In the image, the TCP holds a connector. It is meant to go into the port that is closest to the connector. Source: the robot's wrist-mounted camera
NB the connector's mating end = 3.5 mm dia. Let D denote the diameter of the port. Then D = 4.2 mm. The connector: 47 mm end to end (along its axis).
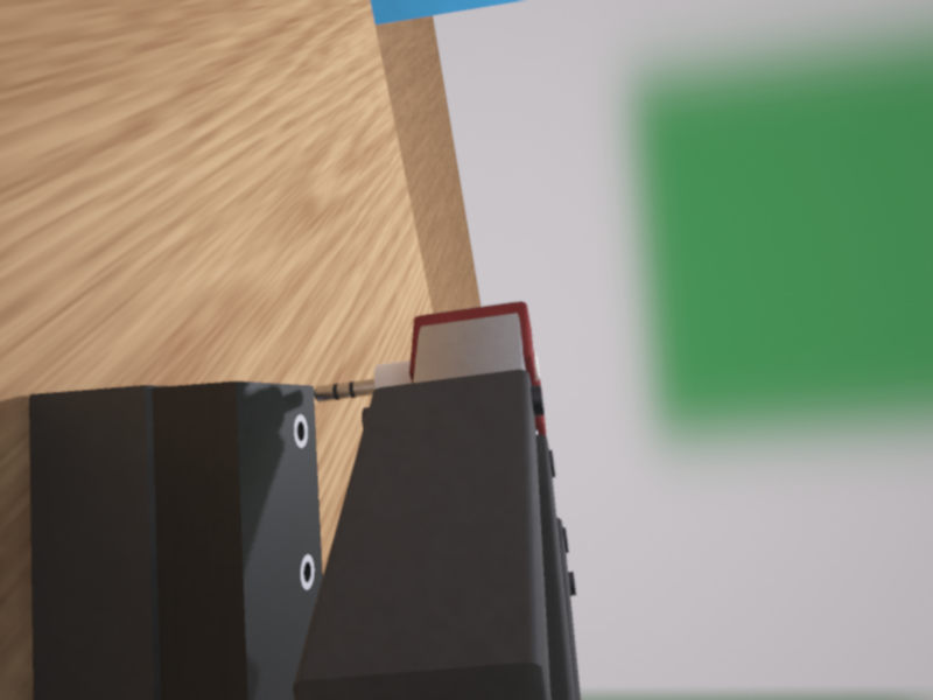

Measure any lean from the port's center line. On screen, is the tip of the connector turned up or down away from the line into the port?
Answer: down
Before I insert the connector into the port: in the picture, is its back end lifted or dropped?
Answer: Lifted
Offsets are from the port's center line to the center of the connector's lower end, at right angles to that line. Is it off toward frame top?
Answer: Yes
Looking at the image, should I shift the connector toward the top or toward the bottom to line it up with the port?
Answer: Shift it toward the bottom of the image.
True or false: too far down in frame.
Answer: False
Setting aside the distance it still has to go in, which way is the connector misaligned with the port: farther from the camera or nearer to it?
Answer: Farther
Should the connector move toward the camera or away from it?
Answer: toward
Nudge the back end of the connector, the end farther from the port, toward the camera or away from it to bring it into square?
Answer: Toward the camera
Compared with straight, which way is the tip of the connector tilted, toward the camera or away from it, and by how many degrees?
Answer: Toward the camera, 3°
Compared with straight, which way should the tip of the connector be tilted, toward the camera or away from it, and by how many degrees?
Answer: Away from the camera, 3°
